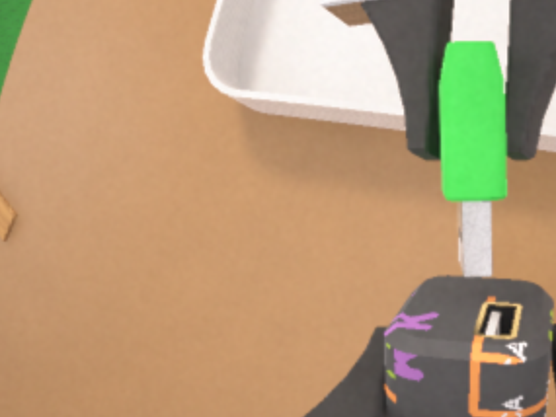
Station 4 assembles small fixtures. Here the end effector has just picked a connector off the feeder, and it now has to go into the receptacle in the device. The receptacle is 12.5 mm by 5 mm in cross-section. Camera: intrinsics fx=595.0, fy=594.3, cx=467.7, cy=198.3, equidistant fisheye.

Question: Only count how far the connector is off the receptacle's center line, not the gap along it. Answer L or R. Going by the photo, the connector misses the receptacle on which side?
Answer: L
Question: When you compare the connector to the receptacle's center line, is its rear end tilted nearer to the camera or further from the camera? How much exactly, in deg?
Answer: 5° further
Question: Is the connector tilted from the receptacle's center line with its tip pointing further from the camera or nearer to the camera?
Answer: Nearer
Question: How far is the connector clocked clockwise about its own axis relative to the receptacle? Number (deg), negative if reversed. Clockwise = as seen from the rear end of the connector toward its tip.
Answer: -13
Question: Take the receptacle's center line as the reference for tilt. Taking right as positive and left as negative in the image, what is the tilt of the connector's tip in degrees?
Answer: 3°
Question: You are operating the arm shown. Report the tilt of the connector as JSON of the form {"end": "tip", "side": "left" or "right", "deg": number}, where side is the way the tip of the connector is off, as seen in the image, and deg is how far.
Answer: {"end": "tip", "side": "right", "deg": 3}
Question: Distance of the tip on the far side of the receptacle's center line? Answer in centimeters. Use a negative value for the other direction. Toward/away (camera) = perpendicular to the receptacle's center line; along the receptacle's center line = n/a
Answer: 0.50
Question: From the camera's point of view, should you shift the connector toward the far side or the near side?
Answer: The near side
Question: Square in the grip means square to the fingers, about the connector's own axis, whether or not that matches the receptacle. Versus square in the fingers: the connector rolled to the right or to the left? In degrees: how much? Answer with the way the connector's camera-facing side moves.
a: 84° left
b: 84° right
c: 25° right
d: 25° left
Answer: c
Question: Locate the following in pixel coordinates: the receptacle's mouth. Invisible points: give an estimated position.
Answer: (498, 319)
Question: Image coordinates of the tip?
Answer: (474, 268)
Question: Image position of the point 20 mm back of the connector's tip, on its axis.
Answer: (471, 146)
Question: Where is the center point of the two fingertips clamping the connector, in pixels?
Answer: (470, 156)
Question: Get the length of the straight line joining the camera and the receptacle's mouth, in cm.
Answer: 9.5 cm
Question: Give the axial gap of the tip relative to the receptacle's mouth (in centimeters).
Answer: 0.68
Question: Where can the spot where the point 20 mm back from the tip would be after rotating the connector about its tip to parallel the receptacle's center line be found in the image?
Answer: (477, 147)
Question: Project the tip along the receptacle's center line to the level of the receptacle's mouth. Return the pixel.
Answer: (473, 306)
